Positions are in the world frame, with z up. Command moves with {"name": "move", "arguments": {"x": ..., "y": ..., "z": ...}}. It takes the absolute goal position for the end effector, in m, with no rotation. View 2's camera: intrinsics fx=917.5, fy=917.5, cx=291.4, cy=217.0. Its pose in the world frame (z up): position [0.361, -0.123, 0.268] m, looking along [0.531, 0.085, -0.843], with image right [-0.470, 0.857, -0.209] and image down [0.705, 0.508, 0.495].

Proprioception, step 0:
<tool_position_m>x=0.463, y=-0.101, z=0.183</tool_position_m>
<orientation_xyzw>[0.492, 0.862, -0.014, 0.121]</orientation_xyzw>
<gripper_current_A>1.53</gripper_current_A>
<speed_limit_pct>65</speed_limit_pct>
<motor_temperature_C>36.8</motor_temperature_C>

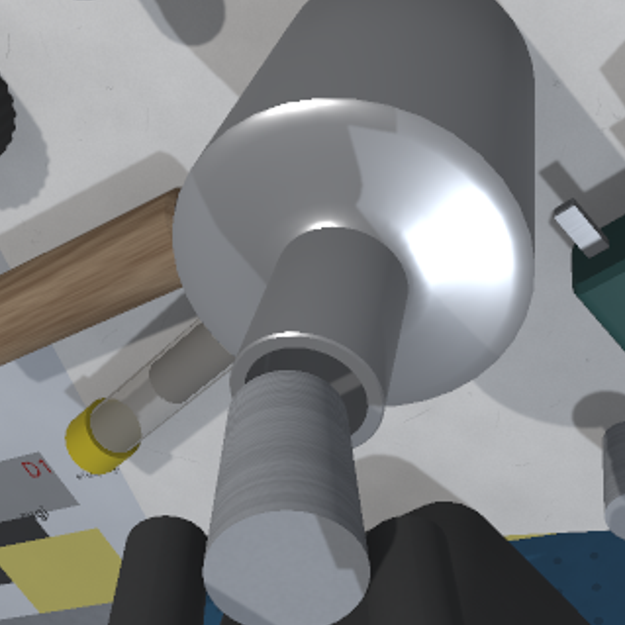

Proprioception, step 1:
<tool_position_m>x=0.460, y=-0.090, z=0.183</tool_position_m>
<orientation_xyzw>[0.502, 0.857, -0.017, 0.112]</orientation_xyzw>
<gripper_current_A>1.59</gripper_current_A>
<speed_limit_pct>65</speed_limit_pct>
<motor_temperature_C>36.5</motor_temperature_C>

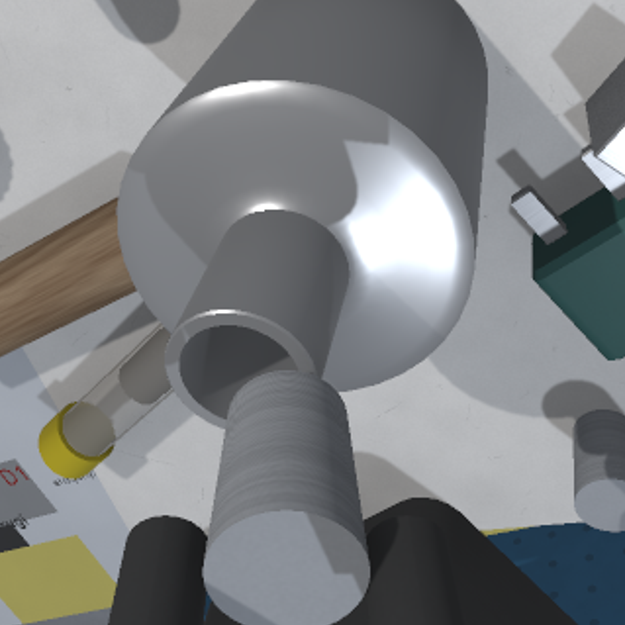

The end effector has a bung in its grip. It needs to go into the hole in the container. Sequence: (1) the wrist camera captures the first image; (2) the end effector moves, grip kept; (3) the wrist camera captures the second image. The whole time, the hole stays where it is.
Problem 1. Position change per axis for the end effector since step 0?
x=-0.003, y=0.011, z=0.000
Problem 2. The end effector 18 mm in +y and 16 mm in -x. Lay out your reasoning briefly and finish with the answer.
Now at x=0.460, y=-0.090, z=0.183
Move by x=-0.016, y=0.018, z=0.000
x: 0.460 - 0.016 = 0.444
y: -0.090 + 0.018 = -0.072
z: 0.183 + 0.000 = 0.183
=> {"name": "move", "arguments": {"x": 0.444, "y": -0.072, "z": 0.183}}
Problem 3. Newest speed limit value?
65%
